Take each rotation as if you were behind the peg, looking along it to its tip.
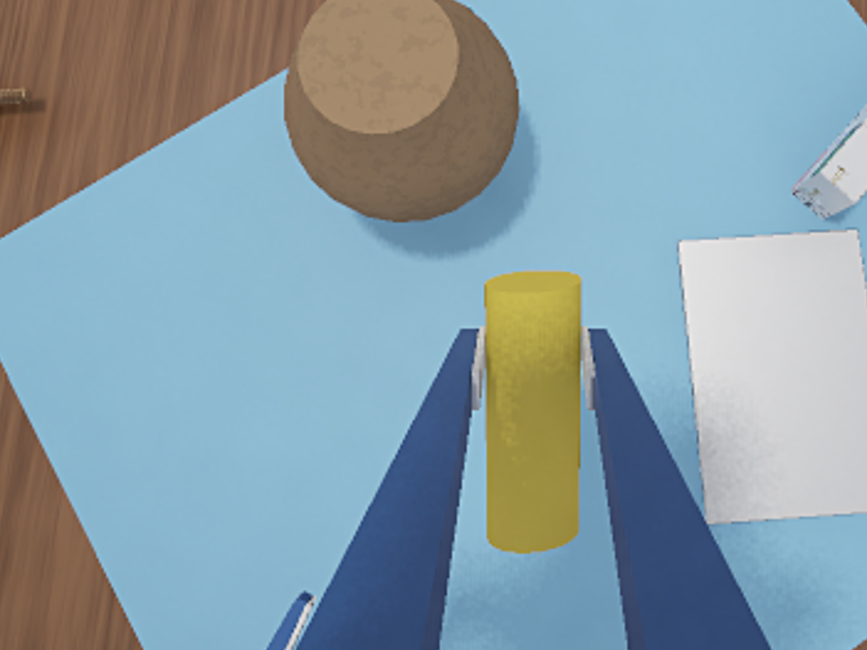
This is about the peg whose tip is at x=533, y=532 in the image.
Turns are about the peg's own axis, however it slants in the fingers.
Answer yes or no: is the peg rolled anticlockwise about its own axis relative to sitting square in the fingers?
Yes
